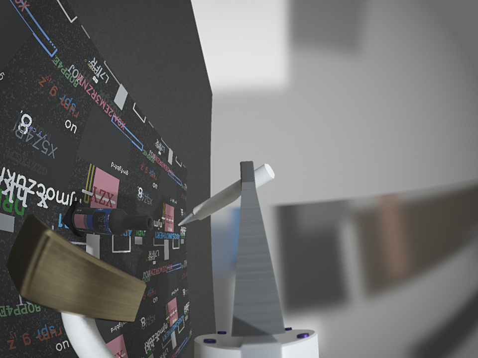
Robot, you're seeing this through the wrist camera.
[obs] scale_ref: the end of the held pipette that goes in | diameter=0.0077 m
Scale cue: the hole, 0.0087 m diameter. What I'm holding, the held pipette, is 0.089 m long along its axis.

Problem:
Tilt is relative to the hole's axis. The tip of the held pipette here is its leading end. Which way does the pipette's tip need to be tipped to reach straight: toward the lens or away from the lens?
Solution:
Toward the lens, by 28°.
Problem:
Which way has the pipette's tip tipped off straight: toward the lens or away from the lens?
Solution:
Away from the lens, by 28°.
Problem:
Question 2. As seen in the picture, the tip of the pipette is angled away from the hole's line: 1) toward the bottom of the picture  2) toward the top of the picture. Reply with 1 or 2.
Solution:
1
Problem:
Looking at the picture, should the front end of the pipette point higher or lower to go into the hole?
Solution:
higher
